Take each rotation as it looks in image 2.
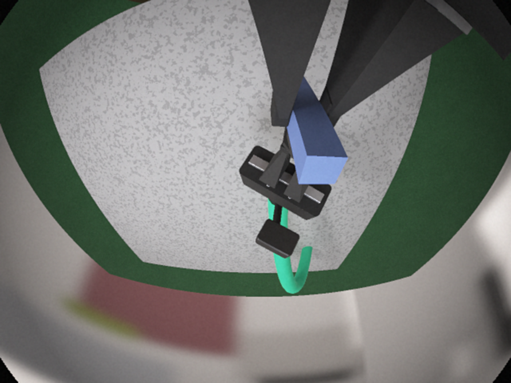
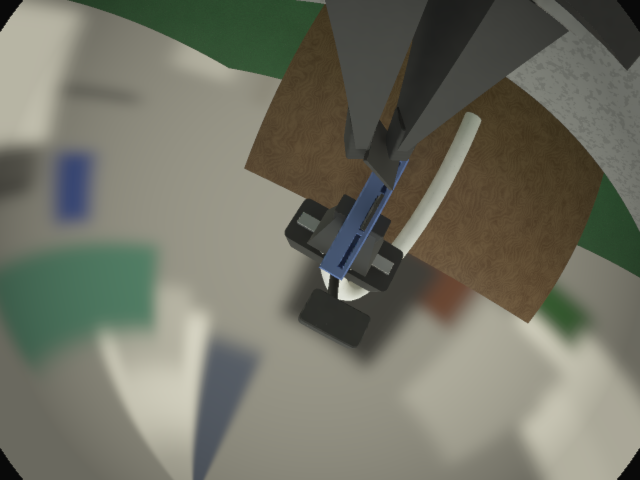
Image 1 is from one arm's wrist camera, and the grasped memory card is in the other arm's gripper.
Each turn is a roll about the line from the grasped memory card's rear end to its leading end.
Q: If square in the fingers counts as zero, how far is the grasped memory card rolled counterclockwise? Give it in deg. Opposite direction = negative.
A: -24
